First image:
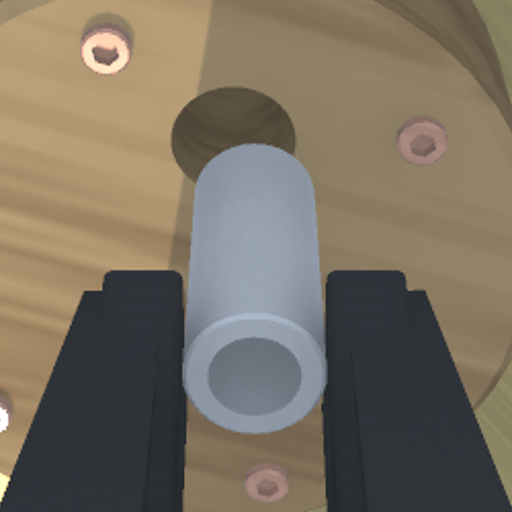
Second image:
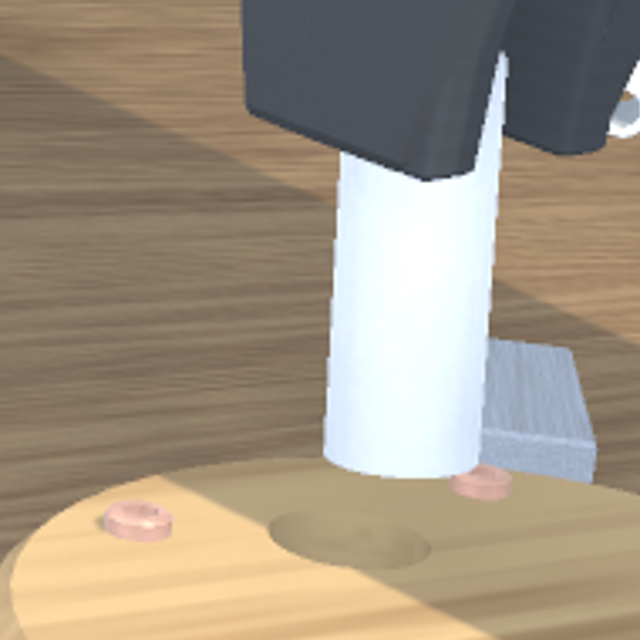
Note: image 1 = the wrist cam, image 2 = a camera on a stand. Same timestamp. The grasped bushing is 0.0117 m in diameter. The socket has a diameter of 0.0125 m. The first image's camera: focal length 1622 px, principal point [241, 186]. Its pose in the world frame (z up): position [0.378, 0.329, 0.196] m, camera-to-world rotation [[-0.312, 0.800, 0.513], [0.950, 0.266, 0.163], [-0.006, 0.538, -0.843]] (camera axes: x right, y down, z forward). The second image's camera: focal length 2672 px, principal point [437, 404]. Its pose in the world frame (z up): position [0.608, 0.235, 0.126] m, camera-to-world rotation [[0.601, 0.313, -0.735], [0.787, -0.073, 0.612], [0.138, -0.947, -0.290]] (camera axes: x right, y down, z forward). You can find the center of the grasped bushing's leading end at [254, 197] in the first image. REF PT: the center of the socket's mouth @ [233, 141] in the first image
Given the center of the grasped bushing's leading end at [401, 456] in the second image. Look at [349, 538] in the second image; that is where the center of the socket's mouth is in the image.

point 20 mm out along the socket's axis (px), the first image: [231, 256]
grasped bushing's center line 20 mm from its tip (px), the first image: [254, 306]
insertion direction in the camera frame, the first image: [0.01, -0.54, 0.84]
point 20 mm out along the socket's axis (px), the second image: [384, 286]
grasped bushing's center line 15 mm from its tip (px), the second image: [413, 261]
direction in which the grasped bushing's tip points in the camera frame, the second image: [-0.07, 0.97, 0.24]
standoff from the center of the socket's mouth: 7 mm
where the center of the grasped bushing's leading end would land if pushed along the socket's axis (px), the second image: [388, 541]
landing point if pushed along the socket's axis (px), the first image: [254, 160]

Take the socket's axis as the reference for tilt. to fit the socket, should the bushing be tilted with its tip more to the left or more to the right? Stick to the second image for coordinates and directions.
left

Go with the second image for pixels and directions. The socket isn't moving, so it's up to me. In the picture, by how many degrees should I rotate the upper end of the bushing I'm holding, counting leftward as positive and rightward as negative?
-4°

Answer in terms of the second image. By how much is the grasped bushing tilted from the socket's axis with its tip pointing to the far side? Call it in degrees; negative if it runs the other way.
-3

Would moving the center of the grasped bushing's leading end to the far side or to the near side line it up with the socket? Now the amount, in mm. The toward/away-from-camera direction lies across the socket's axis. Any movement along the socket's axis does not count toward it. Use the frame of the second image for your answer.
near side, 1 mm

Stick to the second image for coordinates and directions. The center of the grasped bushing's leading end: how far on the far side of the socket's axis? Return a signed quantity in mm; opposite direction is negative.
+1
